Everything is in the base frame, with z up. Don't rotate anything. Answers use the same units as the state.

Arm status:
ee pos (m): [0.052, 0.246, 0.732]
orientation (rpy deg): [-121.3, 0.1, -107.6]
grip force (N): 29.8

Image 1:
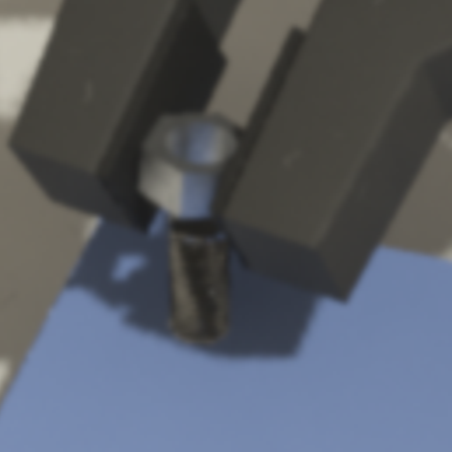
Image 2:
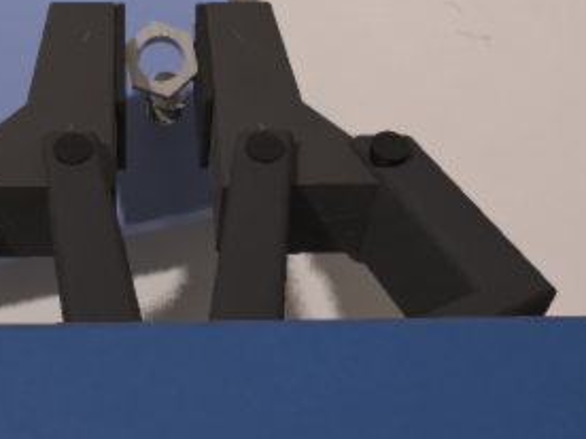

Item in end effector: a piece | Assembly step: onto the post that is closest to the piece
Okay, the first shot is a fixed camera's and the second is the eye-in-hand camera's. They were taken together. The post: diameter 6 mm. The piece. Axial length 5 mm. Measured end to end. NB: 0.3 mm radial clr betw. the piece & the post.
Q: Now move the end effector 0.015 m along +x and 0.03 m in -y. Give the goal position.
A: [0.067, 0.216, 0.732]

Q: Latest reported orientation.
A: [-121.3, 0.1, -107.6]

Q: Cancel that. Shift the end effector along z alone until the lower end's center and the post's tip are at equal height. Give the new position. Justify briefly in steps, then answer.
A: Now at [0.052, 0.246, 0.732]
Move by [0.000, 0.000, -0.006]
x: 0.052 + 0.000 = 0.052
y: 0.246 + 0.000 = 0.246
z: 0.732 - 0.006 = 0.726
Final answer: [0.052, 0.246, 0.726]
